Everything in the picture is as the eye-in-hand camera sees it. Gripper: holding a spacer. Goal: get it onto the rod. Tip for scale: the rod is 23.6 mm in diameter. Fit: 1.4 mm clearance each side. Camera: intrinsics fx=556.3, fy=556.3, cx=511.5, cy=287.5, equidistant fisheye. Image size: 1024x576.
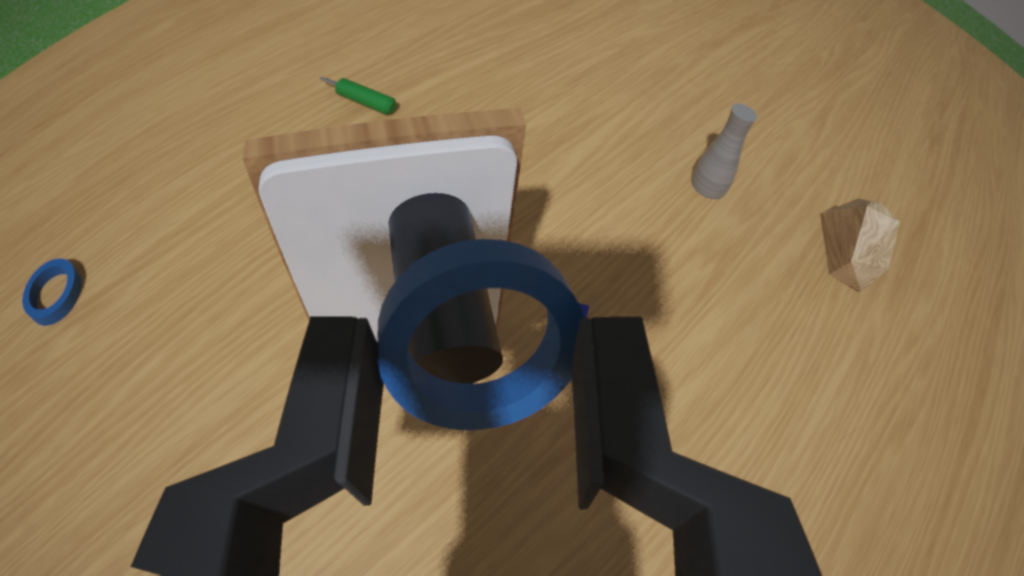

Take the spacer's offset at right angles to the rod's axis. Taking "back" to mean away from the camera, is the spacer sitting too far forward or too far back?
too far forward
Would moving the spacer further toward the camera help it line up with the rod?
No
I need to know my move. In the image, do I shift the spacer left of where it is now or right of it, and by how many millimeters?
Left of it, 6 mm
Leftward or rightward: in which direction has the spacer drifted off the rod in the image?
Rightward
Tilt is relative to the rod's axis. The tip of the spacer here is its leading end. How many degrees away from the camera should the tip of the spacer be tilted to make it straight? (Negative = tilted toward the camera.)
-26°
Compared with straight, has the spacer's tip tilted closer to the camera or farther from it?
Farther from the camera.
